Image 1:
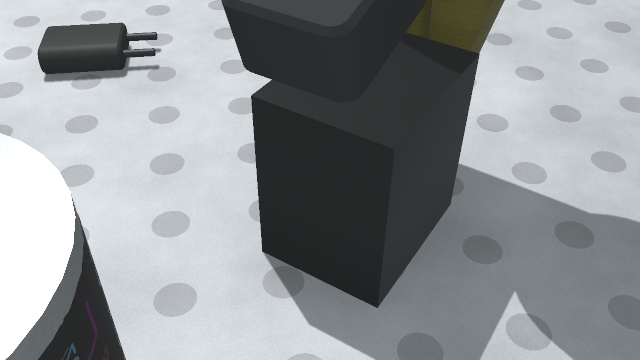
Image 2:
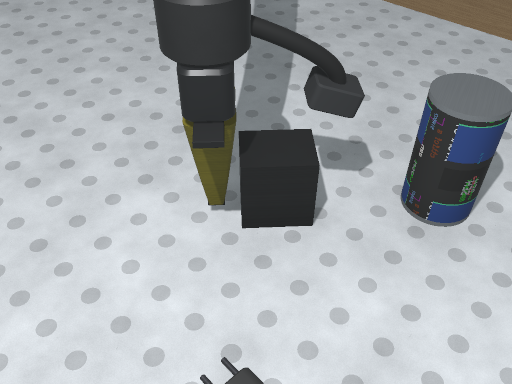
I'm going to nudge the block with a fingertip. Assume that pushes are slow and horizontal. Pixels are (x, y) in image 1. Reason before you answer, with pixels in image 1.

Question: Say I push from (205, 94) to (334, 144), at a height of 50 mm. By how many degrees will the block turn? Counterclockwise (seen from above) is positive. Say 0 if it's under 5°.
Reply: Center of mass: (365, 157)
Looking along the push, its line passes 15 mm right of the center of mass.
Pushing on the right turns it counterclockwise.
Answer: 23
